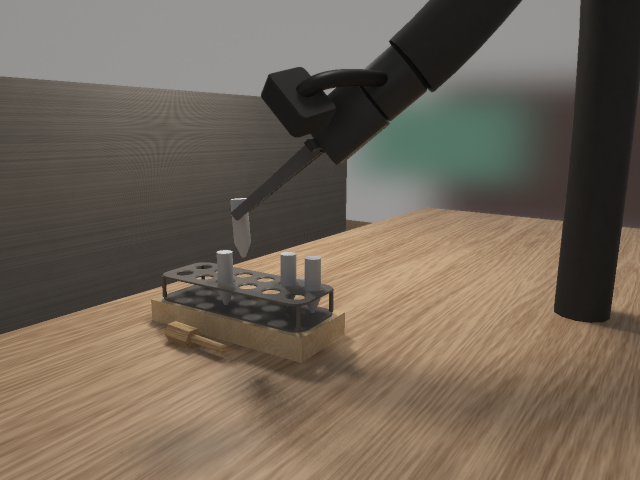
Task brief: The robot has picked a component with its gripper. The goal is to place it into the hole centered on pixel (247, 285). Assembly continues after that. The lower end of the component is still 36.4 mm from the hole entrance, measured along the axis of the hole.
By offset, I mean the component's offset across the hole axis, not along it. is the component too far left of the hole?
yes

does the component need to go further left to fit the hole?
no

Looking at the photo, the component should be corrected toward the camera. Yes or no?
No

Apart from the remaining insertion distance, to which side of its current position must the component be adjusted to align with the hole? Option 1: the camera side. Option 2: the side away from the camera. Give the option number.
2

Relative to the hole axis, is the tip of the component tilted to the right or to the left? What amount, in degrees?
4° right

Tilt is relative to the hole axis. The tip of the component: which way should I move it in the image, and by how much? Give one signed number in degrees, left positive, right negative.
4°

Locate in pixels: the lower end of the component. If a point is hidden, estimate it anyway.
(243, 257)

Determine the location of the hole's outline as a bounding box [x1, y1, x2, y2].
[238, 283, 256, 288]

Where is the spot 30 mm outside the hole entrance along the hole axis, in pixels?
(247, 259)

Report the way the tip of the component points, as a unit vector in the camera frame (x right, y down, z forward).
[0.06, 0.99, 0.15]

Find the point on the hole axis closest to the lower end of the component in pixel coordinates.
(246, 254)

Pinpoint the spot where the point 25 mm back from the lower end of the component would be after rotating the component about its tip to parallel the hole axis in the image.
(243, 234)
